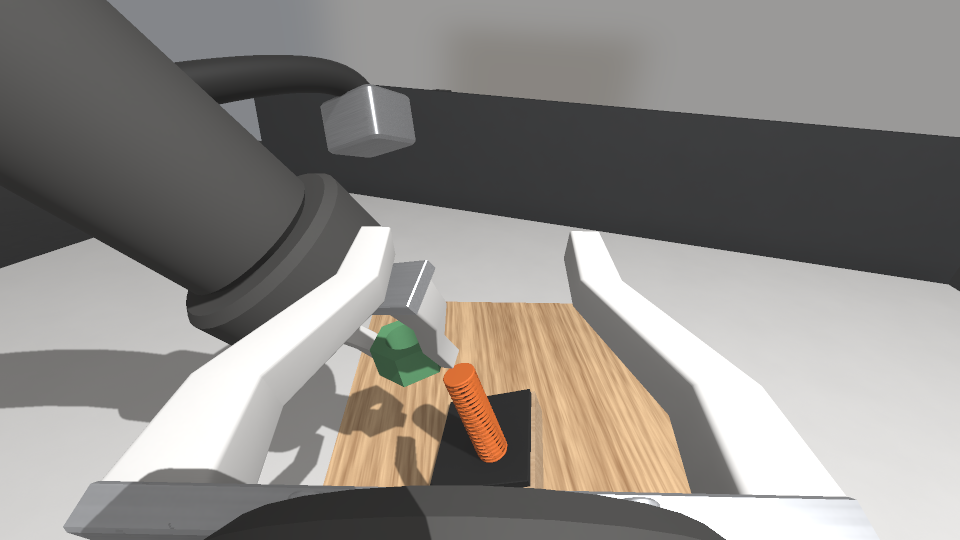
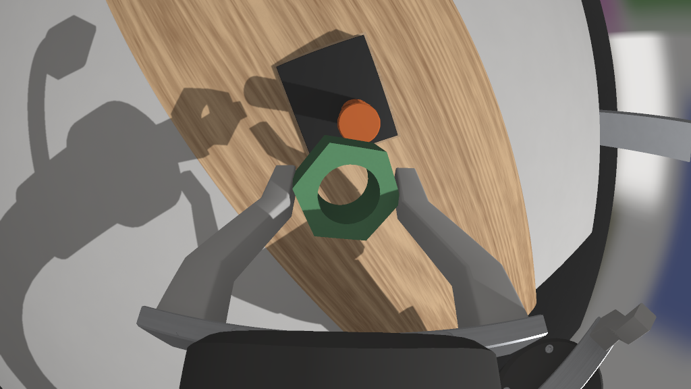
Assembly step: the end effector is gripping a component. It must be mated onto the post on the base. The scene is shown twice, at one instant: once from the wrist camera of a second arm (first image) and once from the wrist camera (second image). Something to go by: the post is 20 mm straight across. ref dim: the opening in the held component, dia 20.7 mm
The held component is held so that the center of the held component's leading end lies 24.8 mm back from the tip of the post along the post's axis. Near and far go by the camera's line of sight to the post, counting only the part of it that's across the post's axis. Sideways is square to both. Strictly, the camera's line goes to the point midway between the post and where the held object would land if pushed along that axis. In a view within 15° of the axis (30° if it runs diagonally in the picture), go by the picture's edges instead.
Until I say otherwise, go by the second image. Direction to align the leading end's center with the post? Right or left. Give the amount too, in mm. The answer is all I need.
7.5 mm right
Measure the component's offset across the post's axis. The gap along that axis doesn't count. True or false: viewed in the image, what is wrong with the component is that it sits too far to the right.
False
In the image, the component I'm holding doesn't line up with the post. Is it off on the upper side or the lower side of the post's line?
lower
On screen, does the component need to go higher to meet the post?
Yes
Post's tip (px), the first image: (458, 373)
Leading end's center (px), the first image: (413, 361)
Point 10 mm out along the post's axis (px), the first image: (452, 360)
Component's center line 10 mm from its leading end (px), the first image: (409, 346)
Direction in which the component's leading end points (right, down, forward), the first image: [0.17, 0.86, 0.47]
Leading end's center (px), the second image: (341, 179)
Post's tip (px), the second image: (359, 123)
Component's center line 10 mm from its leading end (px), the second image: (345, 188)
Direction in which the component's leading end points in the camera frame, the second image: [-0.16, -0.35, 0.92]
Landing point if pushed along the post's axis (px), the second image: (342, 163)
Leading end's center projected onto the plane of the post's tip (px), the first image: (431, 396)
